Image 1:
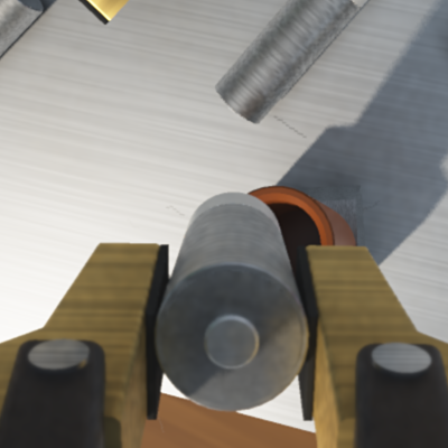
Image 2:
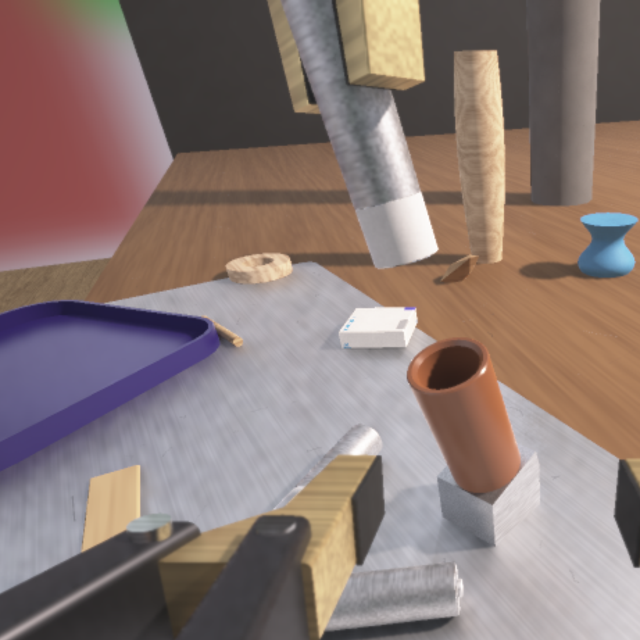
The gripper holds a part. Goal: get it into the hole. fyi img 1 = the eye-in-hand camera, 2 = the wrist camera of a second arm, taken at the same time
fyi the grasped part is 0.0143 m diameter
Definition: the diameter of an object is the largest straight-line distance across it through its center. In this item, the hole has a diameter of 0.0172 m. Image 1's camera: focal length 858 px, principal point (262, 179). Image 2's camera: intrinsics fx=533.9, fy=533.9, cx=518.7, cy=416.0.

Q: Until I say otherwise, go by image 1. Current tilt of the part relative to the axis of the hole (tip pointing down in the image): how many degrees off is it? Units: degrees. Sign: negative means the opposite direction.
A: -13

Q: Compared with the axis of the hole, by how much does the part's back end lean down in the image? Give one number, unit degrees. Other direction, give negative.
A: 13
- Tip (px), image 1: (233, 238)
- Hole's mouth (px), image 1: (274, 245)
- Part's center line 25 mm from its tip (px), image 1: (232, 276)
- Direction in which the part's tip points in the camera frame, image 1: [-0.03, -0.12, 0.99]
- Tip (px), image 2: (407, 259)
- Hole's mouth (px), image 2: (447, 363)
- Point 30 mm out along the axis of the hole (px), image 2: (408, 263)
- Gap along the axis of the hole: 31.2 mm
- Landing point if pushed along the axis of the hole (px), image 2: (448, 364)
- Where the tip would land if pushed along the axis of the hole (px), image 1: (272, 244)

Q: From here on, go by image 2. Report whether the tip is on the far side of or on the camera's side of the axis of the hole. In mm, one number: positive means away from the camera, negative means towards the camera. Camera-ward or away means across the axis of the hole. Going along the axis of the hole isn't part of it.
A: -0.5

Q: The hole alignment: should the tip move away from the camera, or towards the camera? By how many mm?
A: 0.5 mm away
